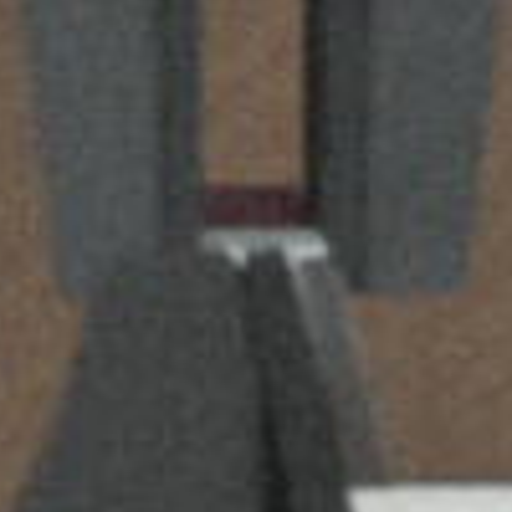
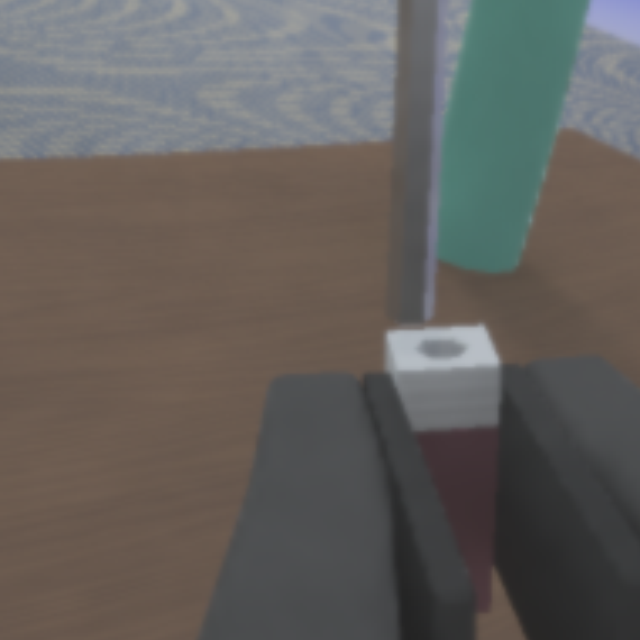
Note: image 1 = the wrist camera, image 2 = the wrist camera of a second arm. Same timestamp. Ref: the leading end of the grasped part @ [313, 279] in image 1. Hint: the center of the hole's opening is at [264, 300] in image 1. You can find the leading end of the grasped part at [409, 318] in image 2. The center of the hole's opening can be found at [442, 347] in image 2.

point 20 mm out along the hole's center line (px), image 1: [288, 376]
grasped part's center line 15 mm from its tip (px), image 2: [417, 134]
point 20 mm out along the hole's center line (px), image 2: [444, 109]
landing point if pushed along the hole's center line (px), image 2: [408, 362]
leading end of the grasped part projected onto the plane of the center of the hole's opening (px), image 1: [308, 267]
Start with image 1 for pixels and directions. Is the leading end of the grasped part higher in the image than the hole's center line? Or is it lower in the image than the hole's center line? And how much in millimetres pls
2.2 mm higher
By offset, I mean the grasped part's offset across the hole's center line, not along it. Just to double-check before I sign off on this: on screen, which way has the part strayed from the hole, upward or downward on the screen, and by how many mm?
Upward, 2.2 mm
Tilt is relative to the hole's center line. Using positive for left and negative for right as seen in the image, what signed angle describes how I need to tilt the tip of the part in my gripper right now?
2°
